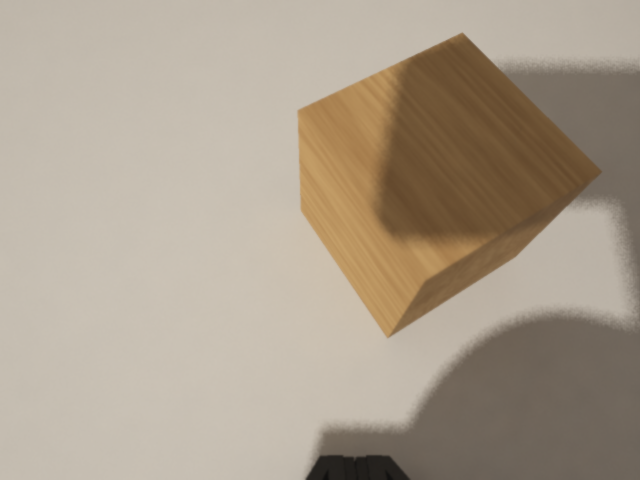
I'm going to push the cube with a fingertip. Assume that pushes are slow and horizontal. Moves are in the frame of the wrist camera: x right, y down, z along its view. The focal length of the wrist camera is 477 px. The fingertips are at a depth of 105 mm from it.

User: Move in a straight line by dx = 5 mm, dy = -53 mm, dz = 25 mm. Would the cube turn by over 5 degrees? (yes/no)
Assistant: yes
